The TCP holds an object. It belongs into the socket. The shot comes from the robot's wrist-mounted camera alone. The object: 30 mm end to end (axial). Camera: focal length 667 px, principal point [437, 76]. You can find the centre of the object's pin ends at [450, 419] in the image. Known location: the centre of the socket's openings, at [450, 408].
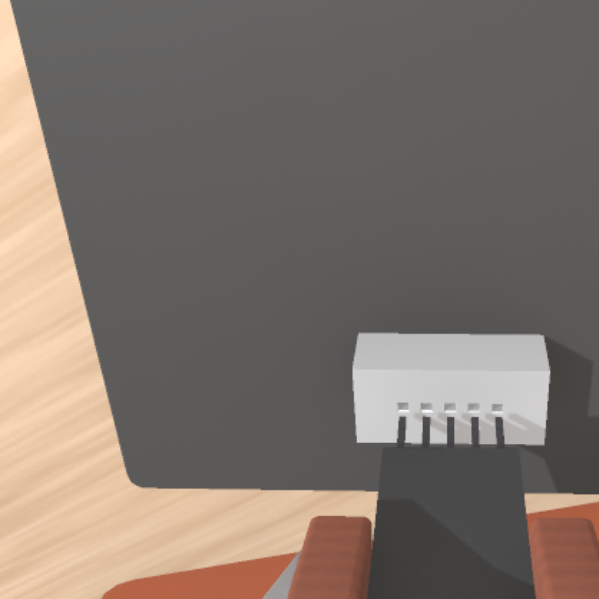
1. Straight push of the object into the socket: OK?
Yes. It's lined up and straight, so slide it straight in.
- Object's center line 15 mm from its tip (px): [451, 521]
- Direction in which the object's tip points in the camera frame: [0.02, -0.37, 0.93]
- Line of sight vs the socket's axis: 48°
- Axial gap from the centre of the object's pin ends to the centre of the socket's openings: 0.19 cm
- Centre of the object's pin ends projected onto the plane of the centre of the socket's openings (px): [450, 408]
